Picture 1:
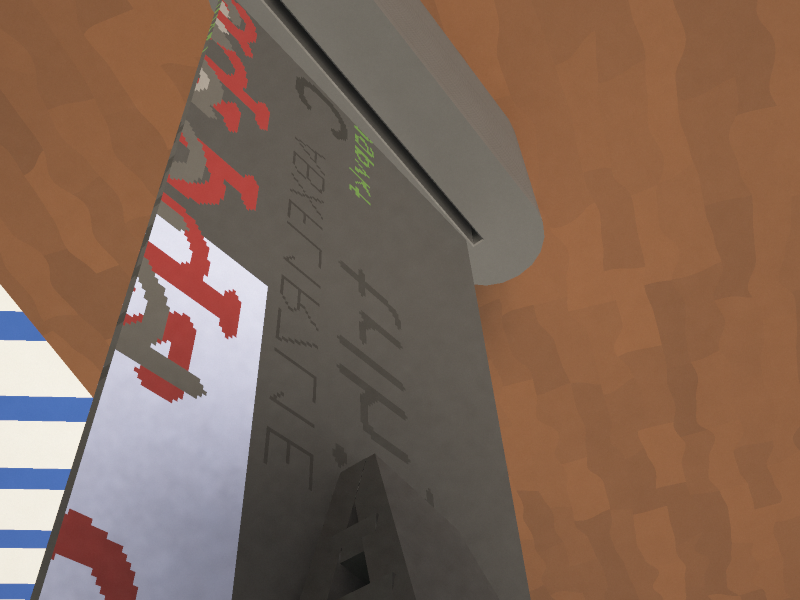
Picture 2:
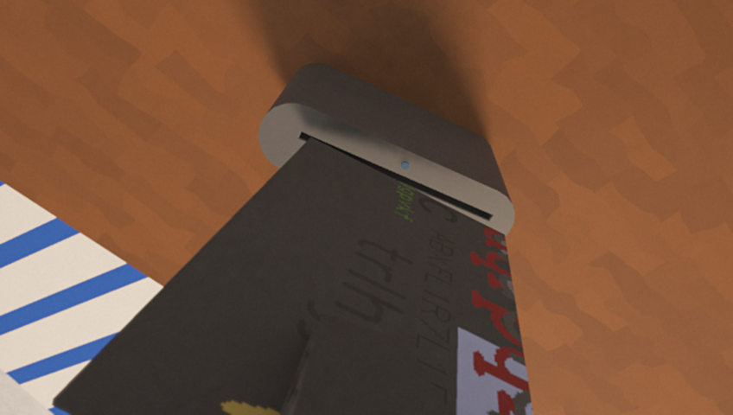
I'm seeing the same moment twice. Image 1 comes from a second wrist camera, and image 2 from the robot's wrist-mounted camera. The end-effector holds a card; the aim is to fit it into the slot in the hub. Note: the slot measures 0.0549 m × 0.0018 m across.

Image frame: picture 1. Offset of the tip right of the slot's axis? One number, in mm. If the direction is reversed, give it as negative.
-2.3

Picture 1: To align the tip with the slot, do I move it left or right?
right

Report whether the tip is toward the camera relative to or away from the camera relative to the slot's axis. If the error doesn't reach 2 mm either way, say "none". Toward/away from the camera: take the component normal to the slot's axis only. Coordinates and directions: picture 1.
none

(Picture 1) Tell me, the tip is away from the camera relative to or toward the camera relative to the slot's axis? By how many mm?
toward, 0.6 mm
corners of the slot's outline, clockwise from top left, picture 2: (303, 132), (490, 214), (487, 219), (300, 138)
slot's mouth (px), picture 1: (376, 123)
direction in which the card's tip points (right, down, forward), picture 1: [-0.05, -0.69, 0.72]

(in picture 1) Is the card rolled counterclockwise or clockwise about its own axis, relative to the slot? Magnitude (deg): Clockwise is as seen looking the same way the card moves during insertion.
0°

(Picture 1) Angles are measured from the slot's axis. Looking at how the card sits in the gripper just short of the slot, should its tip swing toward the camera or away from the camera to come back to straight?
Its tip should swing 8° away from the camera.

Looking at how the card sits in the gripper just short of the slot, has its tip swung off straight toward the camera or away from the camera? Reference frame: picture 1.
Its tip has swung 8° toward the camera.
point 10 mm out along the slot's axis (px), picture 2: (397, 196)
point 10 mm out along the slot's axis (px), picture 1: (374, 150)
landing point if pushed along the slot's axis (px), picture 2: (407, 177)
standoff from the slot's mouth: 5.7 mm
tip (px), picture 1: (360, 132)
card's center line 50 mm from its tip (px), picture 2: (375, 304)
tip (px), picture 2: (407, 187)
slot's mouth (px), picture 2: (398, 177)
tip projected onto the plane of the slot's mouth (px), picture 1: (361, 118)
